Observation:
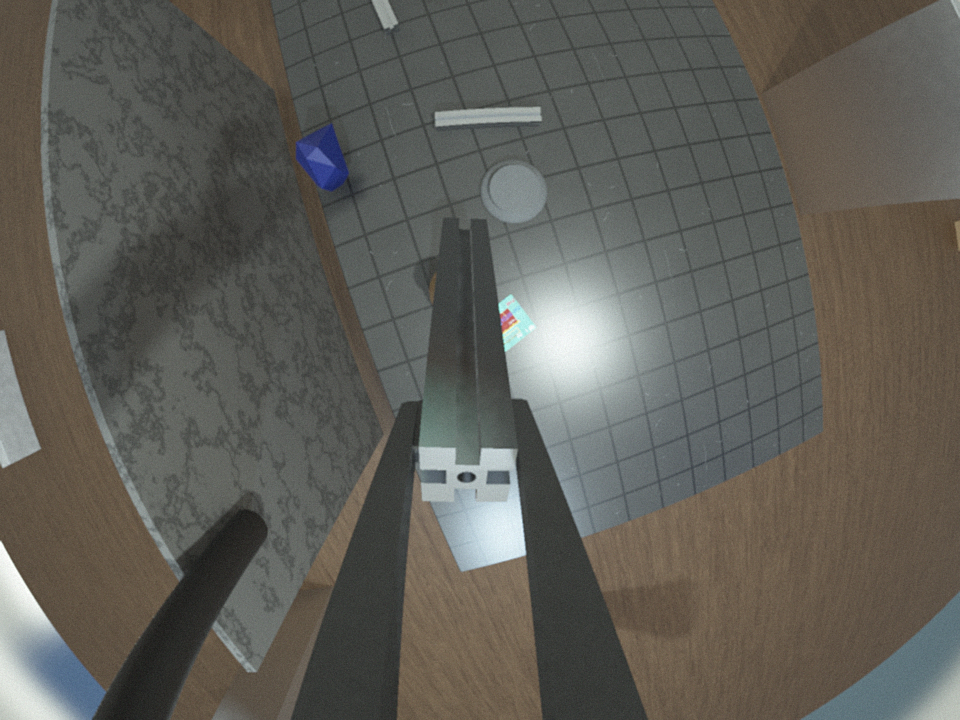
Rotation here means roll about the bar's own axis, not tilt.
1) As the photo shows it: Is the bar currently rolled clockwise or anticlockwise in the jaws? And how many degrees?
clockwise, 4.0°
